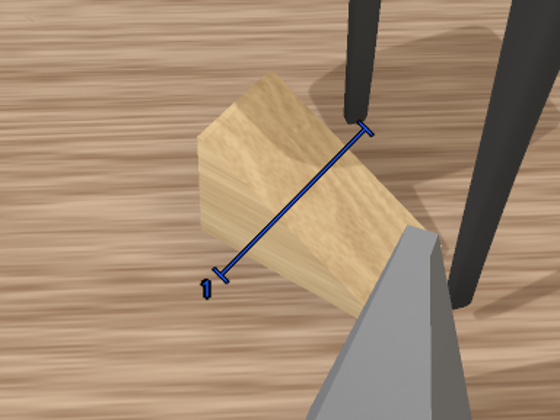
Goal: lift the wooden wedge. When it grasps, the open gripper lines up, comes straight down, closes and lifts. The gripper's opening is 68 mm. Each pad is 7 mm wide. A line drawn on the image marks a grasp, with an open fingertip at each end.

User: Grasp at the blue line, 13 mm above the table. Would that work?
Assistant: Yes
